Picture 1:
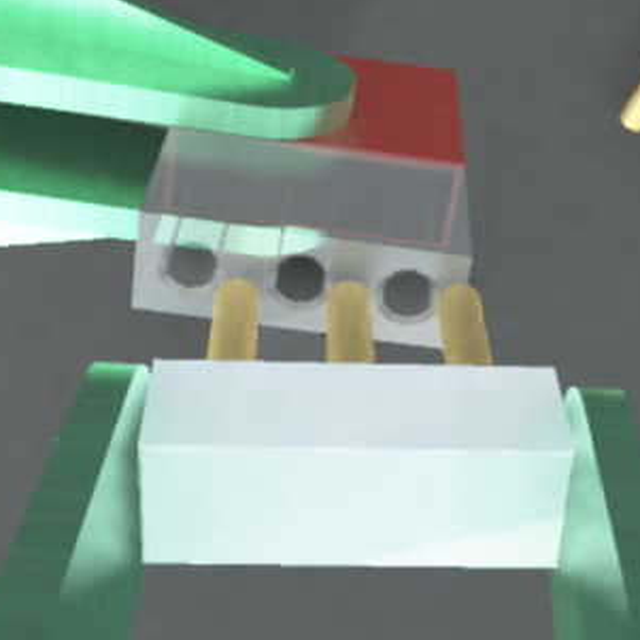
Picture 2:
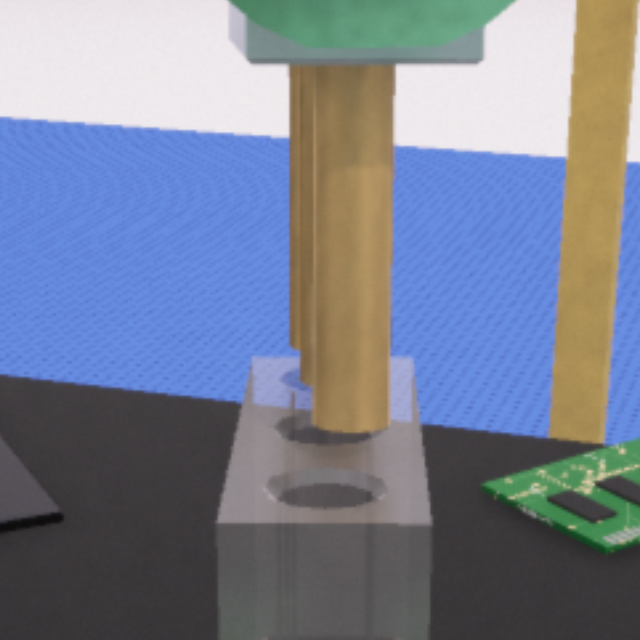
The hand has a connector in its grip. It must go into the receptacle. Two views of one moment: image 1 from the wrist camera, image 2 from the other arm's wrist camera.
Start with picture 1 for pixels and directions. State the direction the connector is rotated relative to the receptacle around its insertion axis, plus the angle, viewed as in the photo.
counterclockwise, 5°

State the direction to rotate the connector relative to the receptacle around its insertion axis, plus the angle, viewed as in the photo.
clockwise, 5°

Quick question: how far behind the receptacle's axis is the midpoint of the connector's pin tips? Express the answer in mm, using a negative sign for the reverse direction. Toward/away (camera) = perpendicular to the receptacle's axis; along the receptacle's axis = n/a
0.5

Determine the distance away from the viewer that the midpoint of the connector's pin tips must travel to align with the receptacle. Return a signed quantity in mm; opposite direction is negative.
-0.5

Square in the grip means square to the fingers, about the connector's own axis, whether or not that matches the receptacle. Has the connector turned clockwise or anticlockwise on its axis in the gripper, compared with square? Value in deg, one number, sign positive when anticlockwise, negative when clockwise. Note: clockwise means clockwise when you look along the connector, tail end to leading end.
0

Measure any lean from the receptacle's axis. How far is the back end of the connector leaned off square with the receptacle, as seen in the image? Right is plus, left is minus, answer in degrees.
3°

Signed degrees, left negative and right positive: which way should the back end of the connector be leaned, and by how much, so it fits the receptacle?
-3°
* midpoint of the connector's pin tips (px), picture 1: (348, 299)
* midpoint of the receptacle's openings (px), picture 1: (299, 282)
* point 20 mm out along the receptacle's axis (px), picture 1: (286, 387)
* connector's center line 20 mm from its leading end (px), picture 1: (352, 408)
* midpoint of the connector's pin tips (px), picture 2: (334, 381)
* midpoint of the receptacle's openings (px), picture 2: (329, 427)
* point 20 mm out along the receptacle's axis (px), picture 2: (329, 116)
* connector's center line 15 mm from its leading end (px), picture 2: (336, 156)
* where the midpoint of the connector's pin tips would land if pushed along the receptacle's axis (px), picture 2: (334, 404)
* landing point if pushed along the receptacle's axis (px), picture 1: (349, 291)
